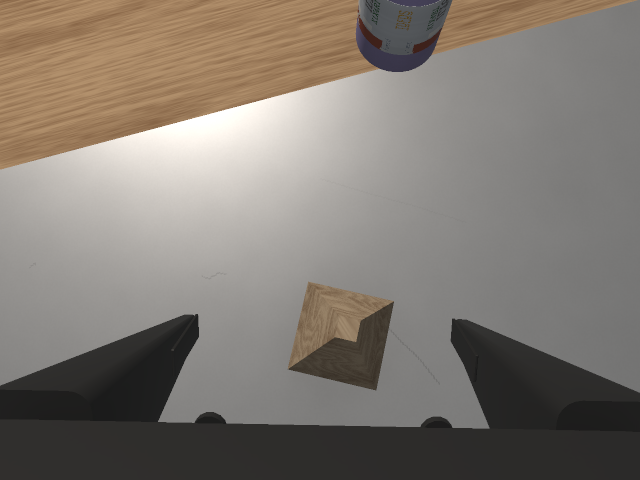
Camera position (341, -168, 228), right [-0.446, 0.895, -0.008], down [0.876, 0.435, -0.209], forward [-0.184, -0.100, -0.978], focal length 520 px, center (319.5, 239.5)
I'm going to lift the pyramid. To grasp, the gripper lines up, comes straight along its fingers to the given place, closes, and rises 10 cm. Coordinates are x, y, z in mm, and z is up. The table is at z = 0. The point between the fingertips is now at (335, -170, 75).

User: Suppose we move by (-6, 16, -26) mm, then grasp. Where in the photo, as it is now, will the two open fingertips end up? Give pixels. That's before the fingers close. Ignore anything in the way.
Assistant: (266, 335) and (482, 339)

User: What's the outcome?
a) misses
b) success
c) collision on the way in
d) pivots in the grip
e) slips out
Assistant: b

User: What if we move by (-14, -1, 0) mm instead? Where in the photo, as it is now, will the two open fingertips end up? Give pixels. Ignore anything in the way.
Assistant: (218, 280) and (466, 284)

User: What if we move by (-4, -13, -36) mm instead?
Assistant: (195, 303) and (398, 307)

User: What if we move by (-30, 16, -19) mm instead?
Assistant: (297, 269) and (517, 272)

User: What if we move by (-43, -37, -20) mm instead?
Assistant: (179, 167) and (388, 170)
